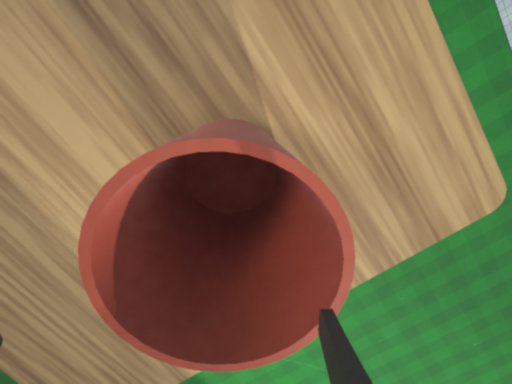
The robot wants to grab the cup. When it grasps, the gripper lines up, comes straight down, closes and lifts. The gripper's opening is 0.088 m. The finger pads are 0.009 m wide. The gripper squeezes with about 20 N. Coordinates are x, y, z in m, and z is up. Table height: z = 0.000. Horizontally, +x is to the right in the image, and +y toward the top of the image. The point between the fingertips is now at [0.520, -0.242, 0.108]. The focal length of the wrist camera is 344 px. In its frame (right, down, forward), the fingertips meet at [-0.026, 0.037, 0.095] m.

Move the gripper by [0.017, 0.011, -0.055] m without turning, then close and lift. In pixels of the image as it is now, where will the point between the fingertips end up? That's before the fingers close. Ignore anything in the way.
[228, 205]

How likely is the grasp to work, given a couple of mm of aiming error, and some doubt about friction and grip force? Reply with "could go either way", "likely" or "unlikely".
likely
